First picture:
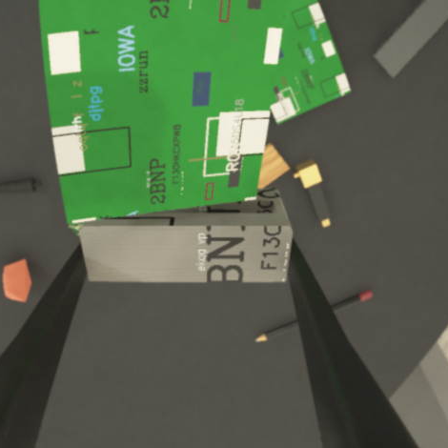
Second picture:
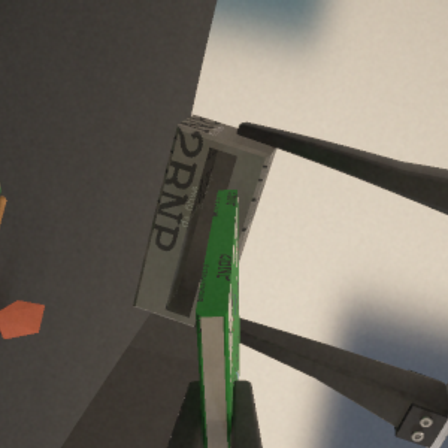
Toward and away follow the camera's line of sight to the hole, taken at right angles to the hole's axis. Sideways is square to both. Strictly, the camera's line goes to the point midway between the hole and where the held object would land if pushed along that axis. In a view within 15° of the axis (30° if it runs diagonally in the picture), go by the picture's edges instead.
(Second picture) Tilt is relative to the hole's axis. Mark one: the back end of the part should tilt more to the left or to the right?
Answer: left
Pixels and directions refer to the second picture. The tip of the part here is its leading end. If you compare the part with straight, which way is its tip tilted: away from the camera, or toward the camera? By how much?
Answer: Away from the camera, 6 degrees
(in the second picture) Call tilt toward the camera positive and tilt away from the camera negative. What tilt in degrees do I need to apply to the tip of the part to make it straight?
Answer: +6°
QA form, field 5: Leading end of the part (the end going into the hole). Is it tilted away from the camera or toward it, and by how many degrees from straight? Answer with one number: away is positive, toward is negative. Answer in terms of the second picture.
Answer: 6°
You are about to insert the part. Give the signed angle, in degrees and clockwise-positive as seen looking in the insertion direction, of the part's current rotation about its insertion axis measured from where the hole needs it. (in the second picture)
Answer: -17°
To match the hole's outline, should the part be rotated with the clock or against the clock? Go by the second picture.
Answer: with
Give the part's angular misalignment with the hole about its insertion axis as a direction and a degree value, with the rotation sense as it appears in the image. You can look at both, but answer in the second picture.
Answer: anticlockwise 17 deg
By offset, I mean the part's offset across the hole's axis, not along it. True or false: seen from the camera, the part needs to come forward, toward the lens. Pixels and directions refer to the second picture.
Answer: True
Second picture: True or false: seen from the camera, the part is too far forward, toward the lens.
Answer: False
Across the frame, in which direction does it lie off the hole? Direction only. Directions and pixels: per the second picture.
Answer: right
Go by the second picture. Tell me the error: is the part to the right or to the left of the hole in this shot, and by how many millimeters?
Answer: To the right, 16.3 millimeters
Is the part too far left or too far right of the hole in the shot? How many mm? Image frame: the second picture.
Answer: Right, 16.3 mm
